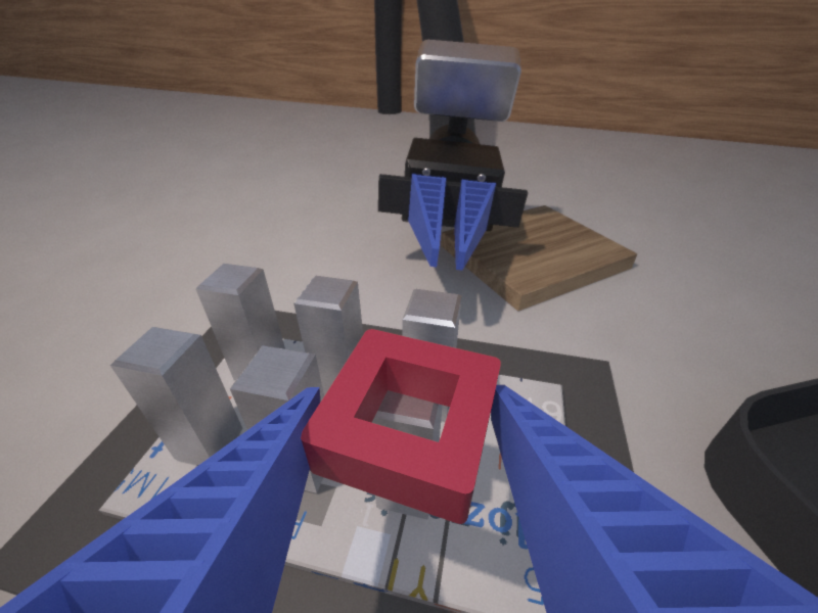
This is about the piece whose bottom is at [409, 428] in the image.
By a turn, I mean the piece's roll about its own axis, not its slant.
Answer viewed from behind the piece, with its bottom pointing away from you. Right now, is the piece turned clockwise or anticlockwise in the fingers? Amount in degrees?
Clockwise, 19.6°

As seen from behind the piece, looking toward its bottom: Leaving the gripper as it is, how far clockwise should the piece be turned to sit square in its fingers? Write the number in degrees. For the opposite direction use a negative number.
-19.6

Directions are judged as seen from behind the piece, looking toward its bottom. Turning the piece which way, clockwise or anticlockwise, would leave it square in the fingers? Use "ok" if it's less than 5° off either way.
Anticlockwise
